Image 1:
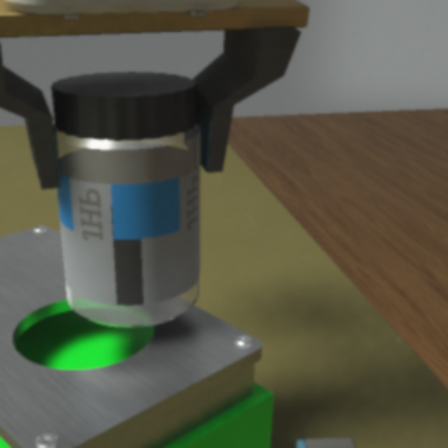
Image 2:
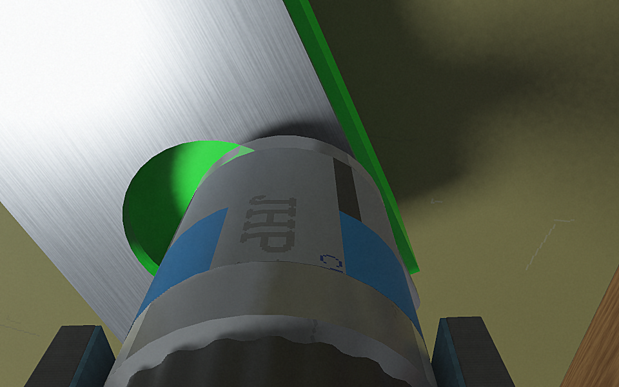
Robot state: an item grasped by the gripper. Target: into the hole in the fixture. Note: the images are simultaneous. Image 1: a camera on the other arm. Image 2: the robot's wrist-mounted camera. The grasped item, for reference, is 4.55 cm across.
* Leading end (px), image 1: (134, 296)
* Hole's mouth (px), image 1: (84, 329)
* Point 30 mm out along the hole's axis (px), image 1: (77, 247)
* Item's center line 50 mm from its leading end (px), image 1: (127, 155)
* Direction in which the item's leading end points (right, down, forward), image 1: [0.00, 0.90, 0.43]
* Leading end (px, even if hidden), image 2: (288, 223)
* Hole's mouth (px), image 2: (216, 228)
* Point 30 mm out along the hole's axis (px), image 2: (191, 305)
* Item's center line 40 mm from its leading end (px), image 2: (279, 348)
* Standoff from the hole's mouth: 7 mm
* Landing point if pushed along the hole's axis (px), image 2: (289, 209)
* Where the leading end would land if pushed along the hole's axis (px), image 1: (135, 314)
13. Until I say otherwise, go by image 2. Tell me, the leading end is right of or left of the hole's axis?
Right
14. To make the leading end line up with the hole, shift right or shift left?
Left
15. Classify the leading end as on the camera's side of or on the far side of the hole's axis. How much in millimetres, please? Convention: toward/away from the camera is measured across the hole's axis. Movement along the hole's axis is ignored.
Camera's side, 9 mm
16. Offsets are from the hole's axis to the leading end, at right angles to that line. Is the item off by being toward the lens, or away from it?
Toward the lens, 9 mm.
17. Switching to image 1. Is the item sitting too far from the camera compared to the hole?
Yes
